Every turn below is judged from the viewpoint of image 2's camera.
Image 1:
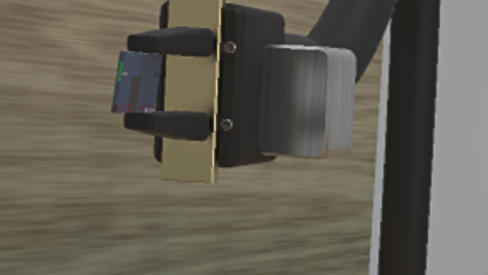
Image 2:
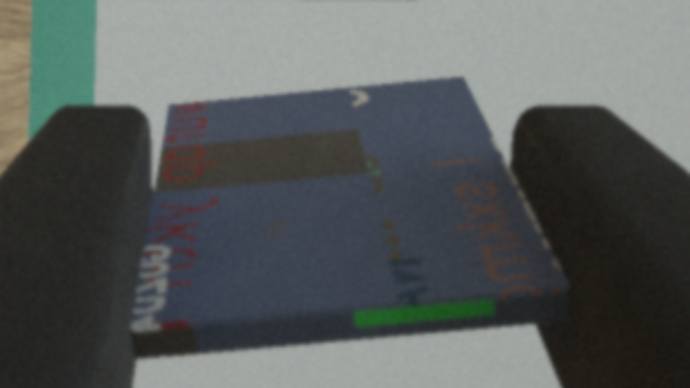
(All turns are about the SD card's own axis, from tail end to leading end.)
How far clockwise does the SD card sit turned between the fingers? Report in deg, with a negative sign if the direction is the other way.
-6
